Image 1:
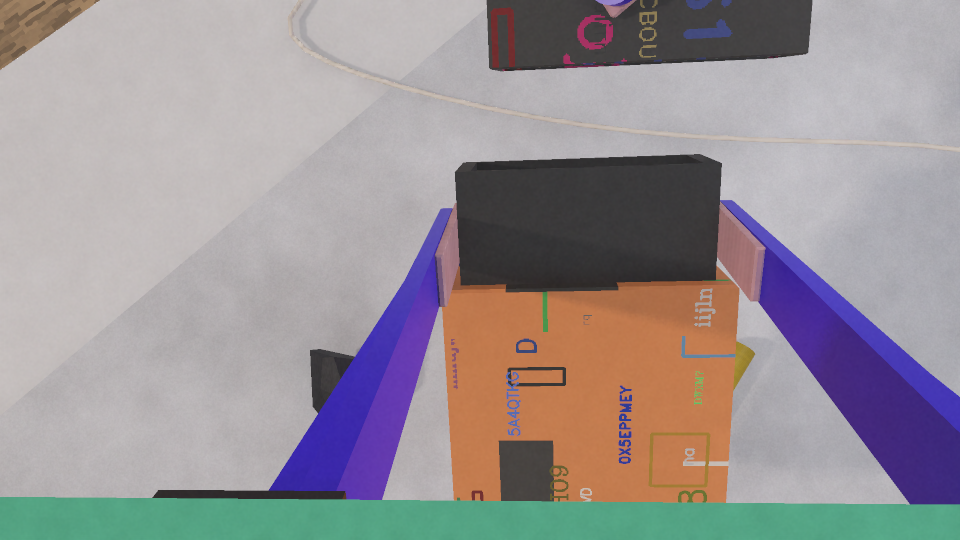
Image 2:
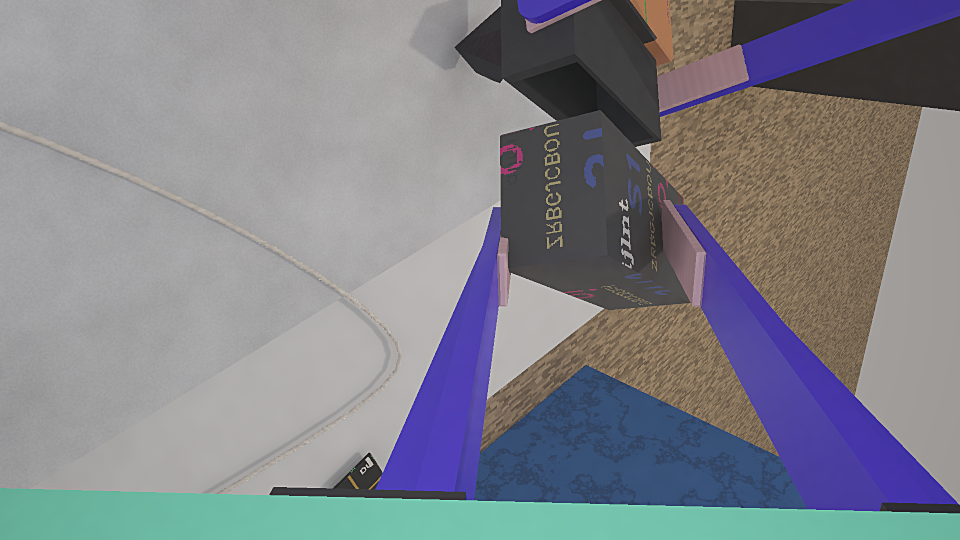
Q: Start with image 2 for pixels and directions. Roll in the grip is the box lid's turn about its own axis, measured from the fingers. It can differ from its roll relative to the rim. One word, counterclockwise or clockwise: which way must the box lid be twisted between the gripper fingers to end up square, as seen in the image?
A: clockwise
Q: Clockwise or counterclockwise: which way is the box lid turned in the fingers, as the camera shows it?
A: counterclockwise
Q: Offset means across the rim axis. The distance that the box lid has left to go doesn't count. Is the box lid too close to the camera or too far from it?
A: Too close
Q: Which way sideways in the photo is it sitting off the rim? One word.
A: right
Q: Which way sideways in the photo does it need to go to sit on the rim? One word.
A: left
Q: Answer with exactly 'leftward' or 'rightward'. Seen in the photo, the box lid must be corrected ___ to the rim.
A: leftward
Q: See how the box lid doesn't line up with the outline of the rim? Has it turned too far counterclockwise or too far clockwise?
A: clockwise
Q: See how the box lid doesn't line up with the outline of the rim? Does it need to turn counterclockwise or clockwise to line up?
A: counterclockwise
